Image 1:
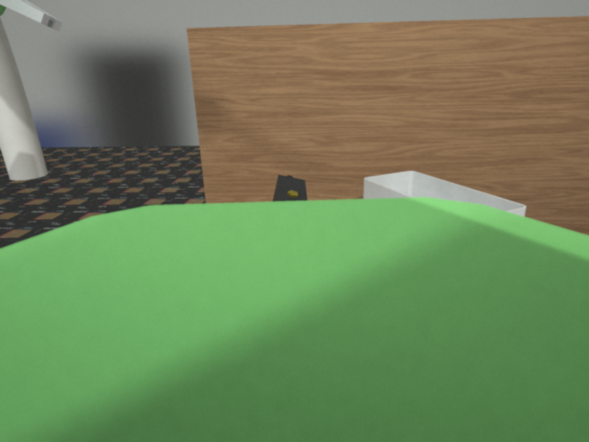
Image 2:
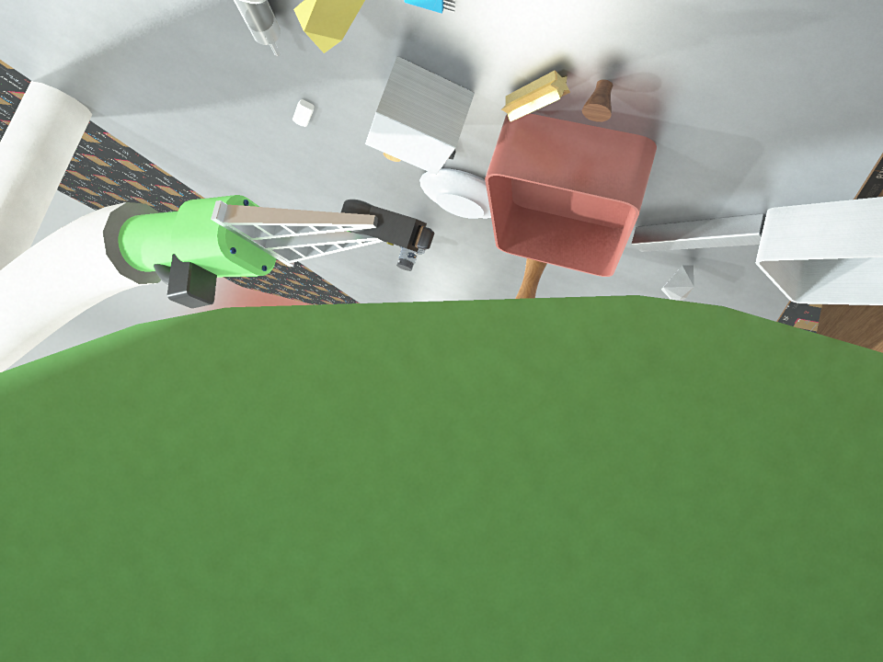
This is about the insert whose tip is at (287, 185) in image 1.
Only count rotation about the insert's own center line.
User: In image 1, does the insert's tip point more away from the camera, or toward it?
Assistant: away

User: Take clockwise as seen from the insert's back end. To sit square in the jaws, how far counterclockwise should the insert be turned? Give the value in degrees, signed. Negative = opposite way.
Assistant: +13.9
